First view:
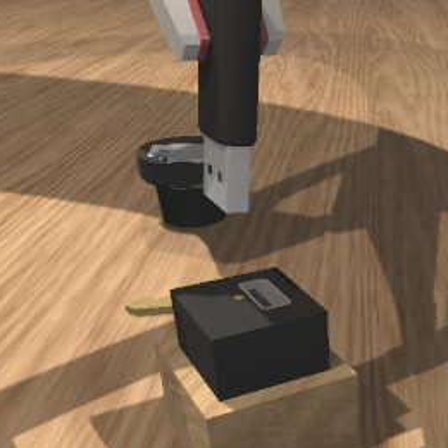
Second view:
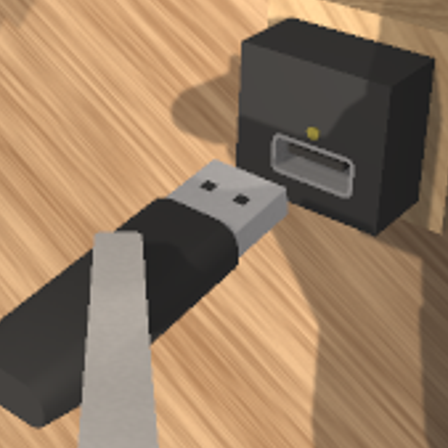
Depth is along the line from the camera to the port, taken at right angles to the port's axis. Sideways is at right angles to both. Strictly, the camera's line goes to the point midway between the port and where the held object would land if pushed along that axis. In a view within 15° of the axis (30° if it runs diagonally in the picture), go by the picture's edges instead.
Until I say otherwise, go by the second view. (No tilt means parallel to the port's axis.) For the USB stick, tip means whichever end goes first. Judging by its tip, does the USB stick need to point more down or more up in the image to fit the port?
down
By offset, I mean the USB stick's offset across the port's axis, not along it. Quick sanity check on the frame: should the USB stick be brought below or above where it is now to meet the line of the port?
Below
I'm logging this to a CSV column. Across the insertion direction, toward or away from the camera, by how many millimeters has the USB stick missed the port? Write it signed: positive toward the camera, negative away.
5.2
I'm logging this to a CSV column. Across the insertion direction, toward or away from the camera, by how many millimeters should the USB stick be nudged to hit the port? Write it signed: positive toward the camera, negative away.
-5.2
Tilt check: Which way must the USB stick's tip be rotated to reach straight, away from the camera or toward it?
The tip must be rotated 6° away from the camera.
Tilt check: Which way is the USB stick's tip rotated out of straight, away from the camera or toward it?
The tip is rotated 6° toward the camera.
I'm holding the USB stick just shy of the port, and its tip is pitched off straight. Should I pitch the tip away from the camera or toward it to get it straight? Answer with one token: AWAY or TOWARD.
AWAY
